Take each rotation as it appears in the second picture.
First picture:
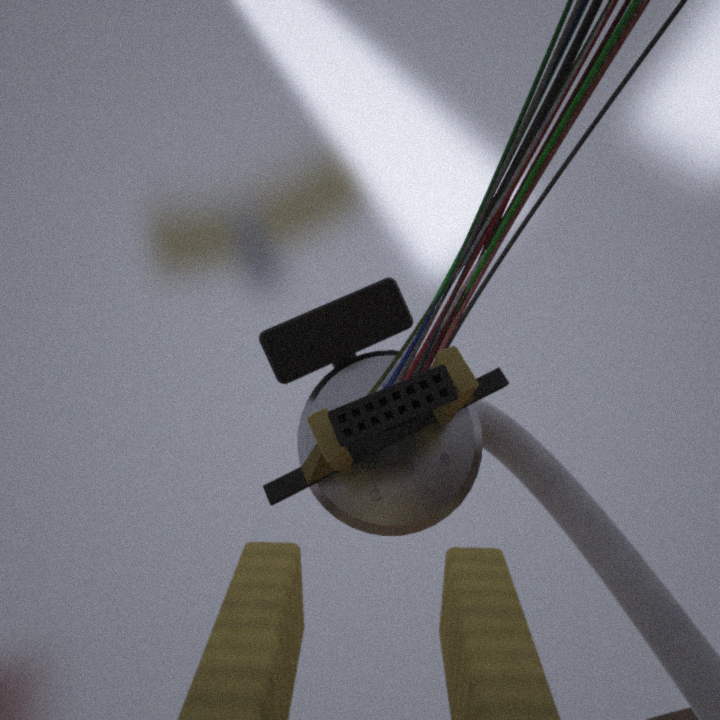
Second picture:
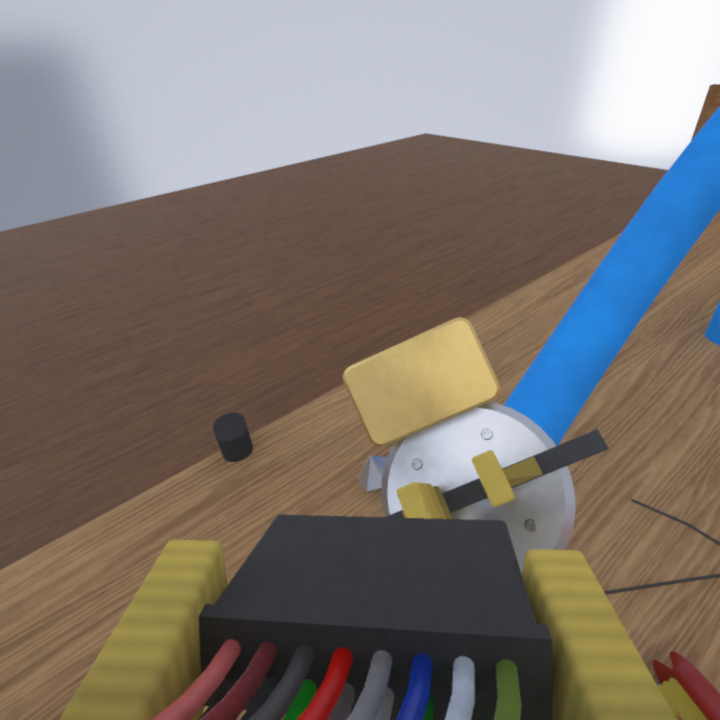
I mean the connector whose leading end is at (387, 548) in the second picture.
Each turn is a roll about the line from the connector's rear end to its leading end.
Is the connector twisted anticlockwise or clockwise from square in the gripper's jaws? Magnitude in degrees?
anticlockwise, 4°
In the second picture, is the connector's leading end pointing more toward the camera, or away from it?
away
